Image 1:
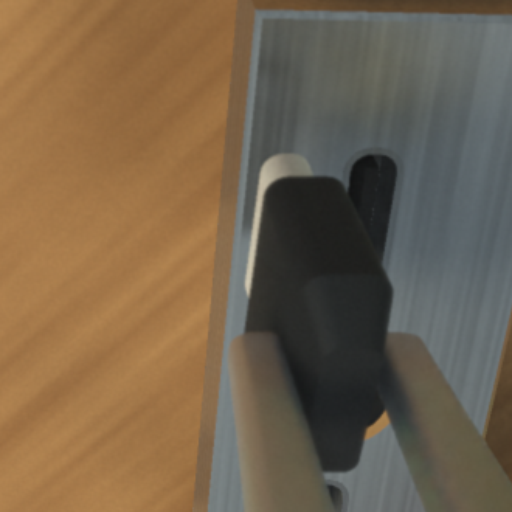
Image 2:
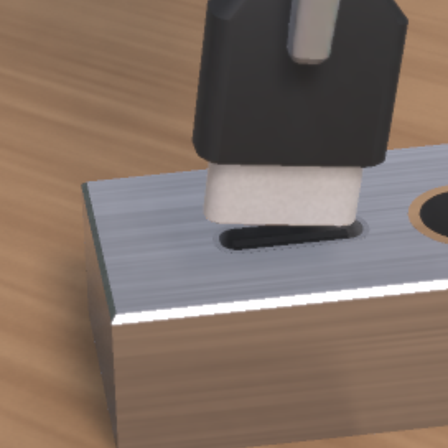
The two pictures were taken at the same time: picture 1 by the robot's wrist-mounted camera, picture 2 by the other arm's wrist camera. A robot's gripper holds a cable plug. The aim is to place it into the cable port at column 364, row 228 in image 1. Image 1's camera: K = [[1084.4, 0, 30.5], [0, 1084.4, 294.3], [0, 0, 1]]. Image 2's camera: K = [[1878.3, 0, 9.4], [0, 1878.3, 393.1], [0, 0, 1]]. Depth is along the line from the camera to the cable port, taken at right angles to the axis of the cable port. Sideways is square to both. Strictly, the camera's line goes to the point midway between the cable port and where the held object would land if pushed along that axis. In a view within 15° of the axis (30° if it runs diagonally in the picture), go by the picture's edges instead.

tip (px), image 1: (275, 228)
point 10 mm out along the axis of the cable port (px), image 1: (377, 256)
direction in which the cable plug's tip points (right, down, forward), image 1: [0.00, -0.58, 0.82]
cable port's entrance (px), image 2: (290, 233)
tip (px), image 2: (278, 216)
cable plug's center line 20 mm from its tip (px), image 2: (295, 94)
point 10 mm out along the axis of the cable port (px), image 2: (291, 180)
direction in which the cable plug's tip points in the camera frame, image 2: [-0.05, 0.86, 0.51]
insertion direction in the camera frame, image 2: [0.07, 0.80, 0.59]
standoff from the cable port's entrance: 13 mm
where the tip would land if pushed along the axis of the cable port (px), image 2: (278, 286)
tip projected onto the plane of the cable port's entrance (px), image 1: (266, 193)
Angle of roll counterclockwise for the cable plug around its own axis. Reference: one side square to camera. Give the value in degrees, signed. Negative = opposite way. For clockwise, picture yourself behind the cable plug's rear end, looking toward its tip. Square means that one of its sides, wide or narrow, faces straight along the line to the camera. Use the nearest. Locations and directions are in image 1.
-23
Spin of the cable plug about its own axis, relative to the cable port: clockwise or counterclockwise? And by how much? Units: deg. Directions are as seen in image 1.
0°
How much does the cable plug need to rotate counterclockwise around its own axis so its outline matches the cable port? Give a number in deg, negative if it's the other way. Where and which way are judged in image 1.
0
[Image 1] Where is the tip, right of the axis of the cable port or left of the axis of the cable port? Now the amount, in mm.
left, 12 mm
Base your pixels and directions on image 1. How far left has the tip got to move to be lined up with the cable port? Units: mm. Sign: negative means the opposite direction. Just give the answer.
-12
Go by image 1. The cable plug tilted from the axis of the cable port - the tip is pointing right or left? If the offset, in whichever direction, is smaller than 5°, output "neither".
neither
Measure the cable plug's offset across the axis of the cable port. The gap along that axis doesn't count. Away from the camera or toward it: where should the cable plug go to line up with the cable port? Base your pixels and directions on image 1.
Away from it
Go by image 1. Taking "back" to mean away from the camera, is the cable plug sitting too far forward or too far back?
too far forward
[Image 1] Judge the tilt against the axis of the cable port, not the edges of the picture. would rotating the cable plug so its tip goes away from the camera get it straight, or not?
yes
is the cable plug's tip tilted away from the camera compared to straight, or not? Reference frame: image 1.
no
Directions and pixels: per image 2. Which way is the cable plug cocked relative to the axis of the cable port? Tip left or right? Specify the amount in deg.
left, 7°
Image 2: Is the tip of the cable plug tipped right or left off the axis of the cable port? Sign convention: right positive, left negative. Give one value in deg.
-7
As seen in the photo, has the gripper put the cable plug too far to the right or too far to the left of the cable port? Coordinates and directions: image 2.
It has put it too far to the left.
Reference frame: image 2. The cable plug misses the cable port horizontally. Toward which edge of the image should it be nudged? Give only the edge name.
right
